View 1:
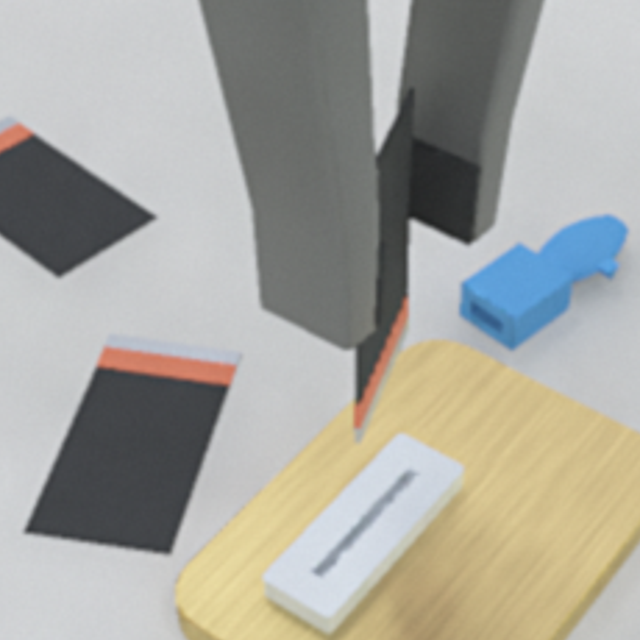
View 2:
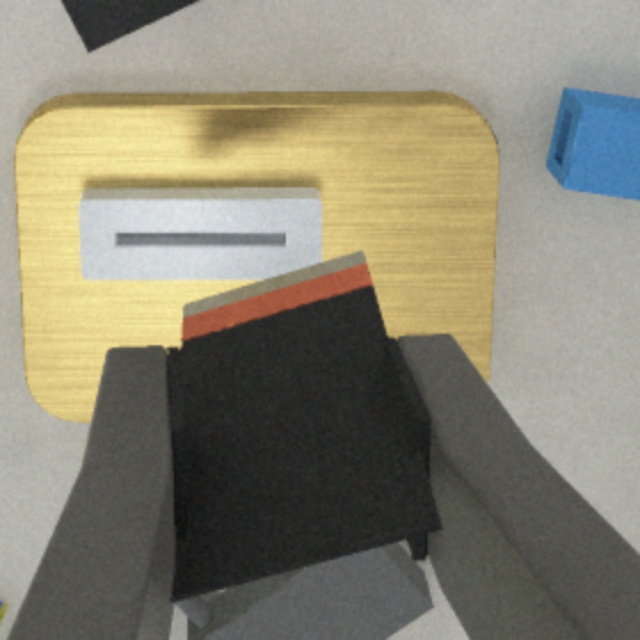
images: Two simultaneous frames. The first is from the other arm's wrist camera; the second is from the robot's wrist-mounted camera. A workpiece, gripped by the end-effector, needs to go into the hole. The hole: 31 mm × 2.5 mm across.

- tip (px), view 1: (382, 385)
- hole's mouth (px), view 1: (366, 520)
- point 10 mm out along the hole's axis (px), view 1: (366, 486)
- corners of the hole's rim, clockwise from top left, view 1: (408, 467), (418, 473), (322, 577), (311, 570)
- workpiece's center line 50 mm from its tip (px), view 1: (385, 172)
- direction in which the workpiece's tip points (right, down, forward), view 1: [-0.04, 0.67, 0.74]
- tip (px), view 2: (273, 280)
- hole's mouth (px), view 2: (200, 239)
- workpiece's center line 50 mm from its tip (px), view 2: (296, 519)
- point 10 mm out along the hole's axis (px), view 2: (199, 267)
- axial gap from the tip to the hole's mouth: 23.9 mm
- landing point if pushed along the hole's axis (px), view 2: (265, 213)
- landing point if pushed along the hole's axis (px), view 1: (381, 469)
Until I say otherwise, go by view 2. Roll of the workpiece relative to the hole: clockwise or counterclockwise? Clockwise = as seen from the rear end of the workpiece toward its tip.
counterclockwise
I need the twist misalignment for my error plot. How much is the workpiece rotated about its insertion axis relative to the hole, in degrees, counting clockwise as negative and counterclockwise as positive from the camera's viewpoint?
19°
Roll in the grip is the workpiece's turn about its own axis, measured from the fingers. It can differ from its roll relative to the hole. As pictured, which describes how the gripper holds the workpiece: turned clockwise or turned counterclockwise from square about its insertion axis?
It's held turned counterclockwise from square.
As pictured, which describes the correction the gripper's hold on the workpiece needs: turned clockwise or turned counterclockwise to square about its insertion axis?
It needs to be turned clockwise.
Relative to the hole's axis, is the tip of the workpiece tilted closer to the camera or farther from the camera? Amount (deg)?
0°
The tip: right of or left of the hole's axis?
right
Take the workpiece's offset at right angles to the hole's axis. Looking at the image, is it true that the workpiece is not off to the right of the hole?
No
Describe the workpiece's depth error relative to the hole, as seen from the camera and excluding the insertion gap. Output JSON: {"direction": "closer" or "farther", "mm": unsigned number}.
{"direction": "closer", "mm": 4.8}
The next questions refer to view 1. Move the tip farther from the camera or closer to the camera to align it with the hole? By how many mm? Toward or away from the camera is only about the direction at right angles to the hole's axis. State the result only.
closer, 12.7 mm
